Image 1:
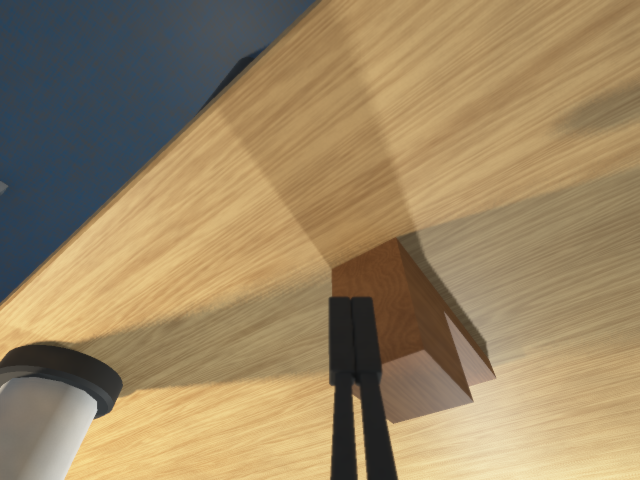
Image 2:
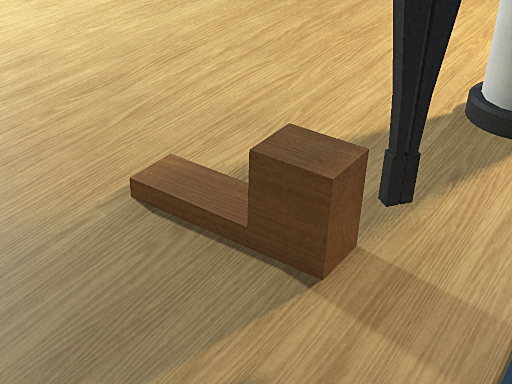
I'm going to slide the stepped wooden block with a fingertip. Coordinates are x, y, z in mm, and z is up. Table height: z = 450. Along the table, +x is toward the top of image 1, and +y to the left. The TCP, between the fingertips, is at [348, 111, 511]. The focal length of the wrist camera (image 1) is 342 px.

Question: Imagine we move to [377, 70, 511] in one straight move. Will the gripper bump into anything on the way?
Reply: No.
